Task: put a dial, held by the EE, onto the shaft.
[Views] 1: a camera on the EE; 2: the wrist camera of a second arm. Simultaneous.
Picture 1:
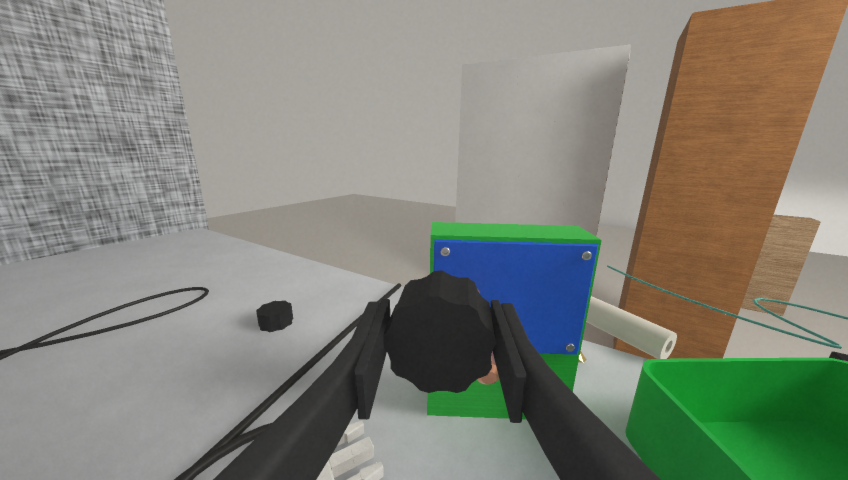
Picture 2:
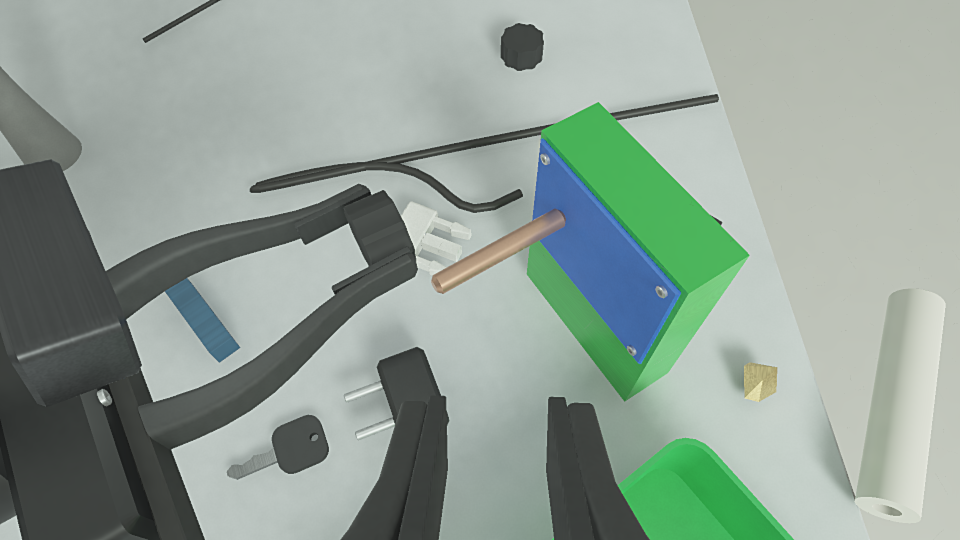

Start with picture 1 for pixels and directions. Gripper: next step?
Swing the dial's tail end 4 deg right, pivoting on its leading end. Move the dial 11.7 mm right and 26.7 mm farther from the camera. Then push it straight on.
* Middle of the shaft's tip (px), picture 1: (488, 378)
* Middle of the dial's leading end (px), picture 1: (442, 314)
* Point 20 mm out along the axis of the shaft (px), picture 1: (500, 433)
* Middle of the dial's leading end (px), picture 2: (399, 225)
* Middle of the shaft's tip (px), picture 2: (434, 286)
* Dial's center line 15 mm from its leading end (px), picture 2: (361, 243)
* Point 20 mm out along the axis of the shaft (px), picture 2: (388, 312)
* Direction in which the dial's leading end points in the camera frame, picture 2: [0.88, -0.42, 0.22]
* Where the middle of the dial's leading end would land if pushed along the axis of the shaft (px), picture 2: (406, 222)
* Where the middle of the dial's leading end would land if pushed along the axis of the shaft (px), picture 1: (442, 309)
